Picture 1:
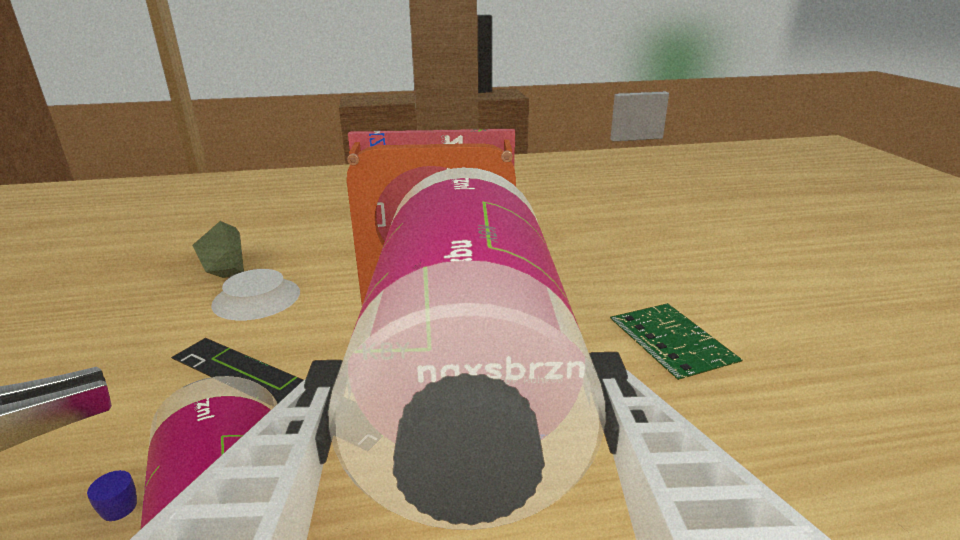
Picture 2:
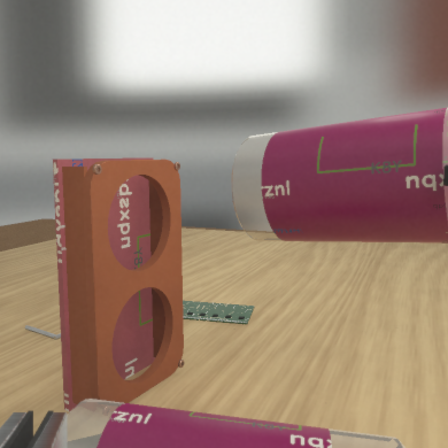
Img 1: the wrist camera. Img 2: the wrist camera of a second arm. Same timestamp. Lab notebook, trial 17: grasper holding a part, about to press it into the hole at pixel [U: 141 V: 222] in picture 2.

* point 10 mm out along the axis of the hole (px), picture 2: (152, 223)
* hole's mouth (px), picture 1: (433, 222)
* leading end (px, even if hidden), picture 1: (465, 239)
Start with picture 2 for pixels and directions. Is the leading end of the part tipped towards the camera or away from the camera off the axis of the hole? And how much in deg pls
away, 0.8°
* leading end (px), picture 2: (255, 188)
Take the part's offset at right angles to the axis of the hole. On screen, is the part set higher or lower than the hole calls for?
higher
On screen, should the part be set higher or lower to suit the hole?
lower
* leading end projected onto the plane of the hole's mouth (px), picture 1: (463, 181)
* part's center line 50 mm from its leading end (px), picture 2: (336, 183)
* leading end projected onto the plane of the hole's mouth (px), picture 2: (157, 186)
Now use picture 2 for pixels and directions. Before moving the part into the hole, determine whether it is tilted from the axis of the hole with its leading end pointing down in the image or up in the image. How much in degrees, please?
down, 4.5°
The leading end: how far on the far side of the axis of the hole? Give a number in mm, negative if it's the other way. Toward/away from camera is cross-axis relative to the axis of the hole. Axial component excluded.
15.1
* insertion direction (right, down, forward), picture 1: [-0.04, -0.46, 0.89]
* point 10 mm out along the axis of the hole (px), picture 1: (432, 229)
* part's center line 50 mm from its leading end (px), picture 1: (465, 286)
